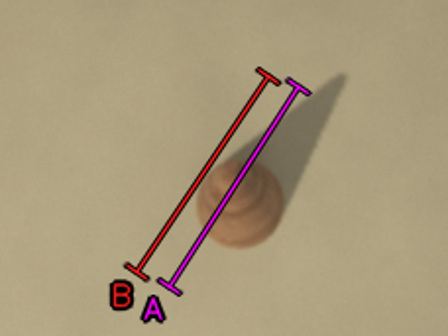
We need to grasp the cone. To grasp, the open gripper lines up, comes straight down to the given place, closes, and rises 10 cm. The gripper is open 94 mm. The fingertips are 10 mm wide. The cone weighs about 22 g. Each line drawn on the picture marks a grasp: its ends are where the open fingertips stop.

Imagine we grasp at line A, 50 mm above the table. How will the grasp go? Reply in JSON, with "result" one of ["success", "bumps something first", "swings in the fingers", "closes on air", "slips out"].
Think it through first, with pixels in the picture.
Open fingertips: (169, 286) and (298, 86)
Way in: clear.
The fingers overlap it by 19 mm from their tips.
Width at the pads: 14 mm
Once gripped, the pads press on it about 15° from head-on.
Weight: about 22 g
Center of mass: (237, 193), 2 mm horizontally from the middle of where it's gripped
The pads can hold that.
Answer: {"result": "success"}
